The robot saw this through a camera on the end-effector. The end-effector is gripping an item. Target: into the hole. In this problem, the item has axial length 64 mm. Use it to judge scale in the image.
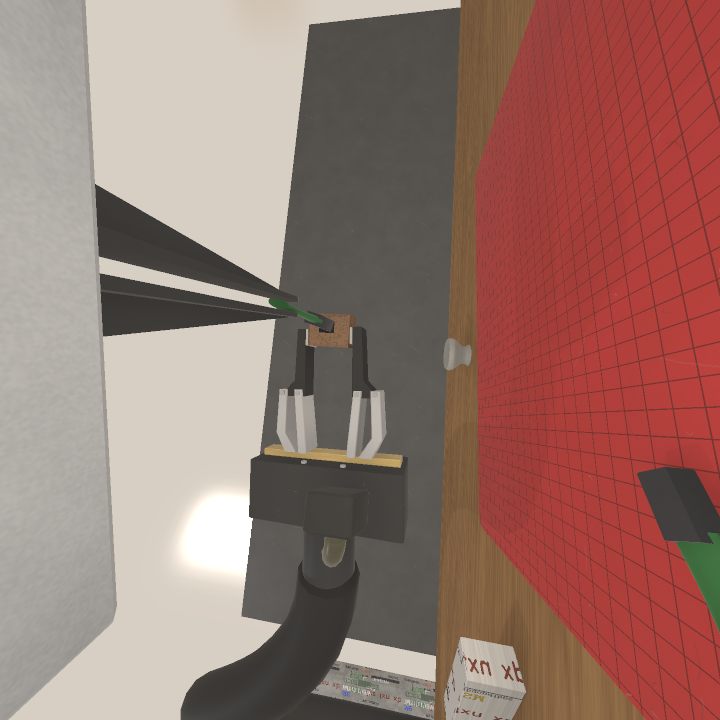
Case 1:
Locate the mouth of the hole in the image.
(326, 326)
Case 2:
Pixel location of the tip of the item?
(326, 324)
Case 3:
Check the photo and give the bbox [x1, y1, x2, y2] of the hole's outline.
[319, 320, 334, 333]
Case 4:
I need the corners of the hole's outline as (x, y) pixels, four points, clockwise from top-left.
(319, 320), (334, 321), (333, 333), (319, 332)
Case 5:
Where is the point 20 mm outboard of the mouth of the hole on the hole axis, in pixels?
(316, 324)
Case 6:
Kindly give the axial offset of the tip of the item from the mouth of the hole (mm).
1.2 mm
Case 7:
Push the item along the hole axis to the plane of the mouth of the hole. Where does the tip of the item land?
(326, 324)
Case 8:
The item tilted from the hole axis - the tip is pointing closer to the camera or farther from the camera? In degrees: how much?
closer, 6°
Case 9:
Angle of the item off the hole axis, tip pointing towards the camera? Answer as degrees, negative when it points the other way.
6
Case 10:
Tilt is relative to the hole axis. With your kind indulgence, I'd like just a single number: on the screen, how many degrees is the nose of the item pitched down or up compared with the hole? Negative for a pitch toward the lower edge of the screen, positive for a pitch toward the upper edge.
-5°
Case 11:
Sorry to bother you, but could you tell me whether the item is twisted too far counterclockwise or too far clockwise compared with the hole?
Clockwise
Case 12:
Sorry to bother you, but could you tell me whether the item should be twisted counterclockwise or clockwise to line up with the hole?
Counterclockwise
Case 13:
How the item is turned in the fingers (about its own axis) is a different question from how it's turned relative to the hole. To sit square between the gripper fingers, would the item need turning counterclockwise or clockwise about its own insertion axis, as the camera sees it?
Counterclockwise
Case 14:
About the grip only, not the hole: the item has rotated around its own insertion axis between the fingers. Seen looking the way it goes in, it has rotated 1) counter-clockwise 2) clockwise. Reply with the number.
2
